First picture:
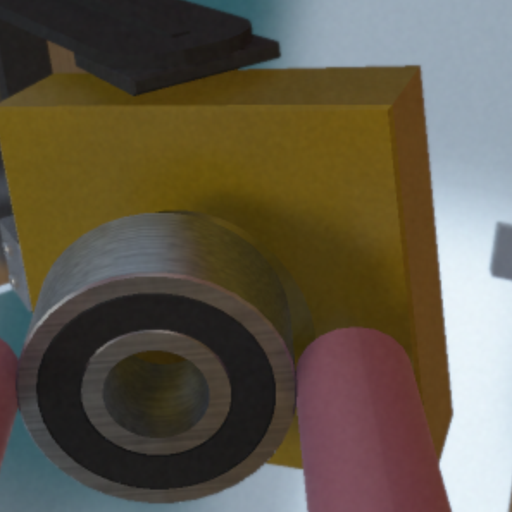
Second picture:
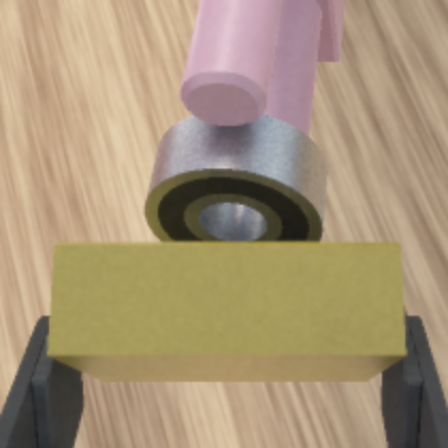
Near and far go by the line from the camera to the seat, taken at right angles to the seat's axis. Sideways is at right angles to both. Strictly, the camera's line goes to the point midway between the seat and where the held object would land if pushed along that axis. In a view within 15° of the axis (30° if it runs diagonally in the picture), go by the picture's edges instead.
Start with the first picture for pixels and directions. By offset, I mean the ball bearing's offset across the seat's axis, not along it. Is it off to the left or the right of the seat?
left
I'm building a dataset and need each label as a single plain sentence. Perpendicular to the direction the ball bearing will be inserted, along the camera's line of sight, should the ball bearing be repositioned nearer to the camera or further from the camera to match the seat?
It should be repositioned further from the camera.
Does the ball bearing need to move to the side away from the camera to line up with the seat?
Yes
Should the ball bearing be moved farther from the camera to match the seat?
Yes
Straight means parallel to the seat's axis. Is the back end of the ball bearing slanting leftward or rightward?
It slants rightward.
